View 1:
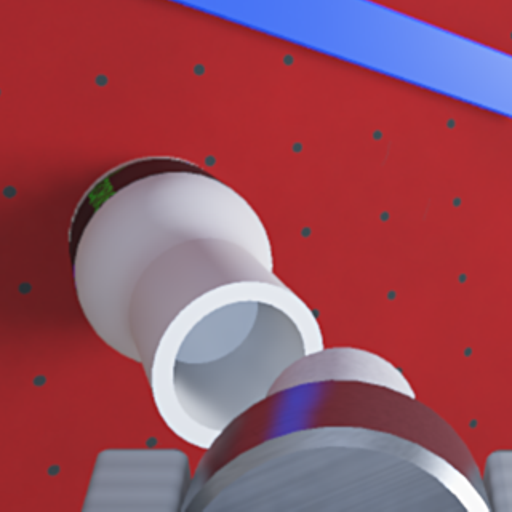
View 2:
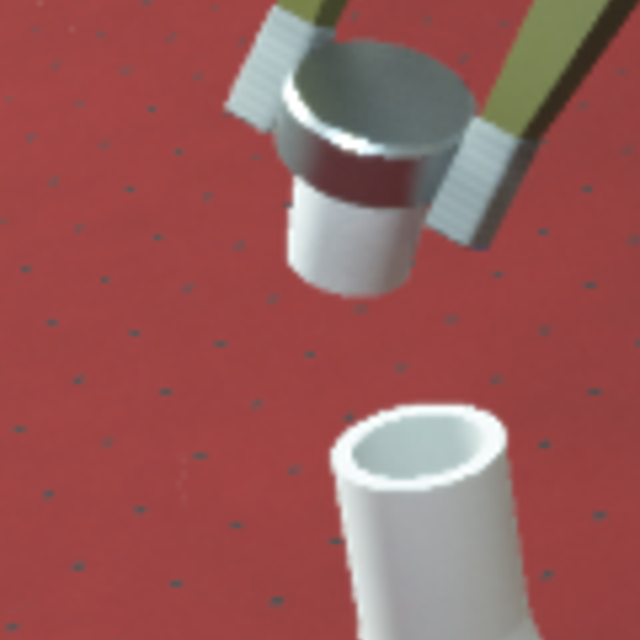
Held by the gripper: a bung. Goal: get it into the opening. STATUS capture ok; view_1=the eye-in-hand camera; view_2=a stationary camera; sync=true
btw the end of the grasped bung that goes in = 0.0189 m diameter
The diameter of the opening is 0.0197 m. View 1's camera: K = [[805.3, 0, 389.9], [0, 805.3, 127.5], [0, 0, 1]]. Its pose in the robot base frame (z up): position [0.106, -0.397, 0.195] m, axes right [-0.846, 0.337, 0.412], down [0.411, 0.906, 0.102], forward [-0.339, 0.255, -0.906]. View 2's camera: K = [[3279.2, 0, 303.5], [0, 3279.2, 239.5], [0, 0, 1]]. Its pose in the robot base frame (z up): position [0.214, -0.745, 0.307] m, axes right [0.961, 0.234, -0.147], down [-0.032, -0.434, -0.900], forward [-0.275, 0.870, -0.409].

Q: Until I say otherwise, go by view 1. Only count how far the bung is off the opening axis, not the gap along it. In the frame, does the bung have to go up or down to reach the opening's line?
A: It has to go down in the frame.

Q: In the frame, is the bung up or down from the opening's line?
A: It's up from the line in the frame.
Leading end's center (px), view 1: (339, 424)
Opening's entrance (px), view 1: (241, 366)
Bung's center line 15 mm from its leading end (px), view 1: (337, 501)
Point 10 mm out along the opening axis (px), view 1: (259, 393)
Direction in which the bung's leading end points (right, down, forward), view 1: [-0.05, -0.10, 0.99]
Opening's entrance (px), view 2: (418, 445)
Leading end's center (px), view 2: (349, 257)
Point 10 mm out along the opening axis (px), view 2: (409, 384)
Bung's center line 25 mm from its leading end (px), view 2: (378, 112)
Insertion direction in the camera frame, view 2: [0.15, 0.90, 0.41]
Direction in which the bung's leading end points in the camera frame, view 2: [-0.15, 0.79, 0.60]
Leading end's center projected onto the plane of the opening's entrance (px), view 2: (380, 458)
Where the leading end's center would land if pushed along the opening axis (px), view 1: (261, 328)
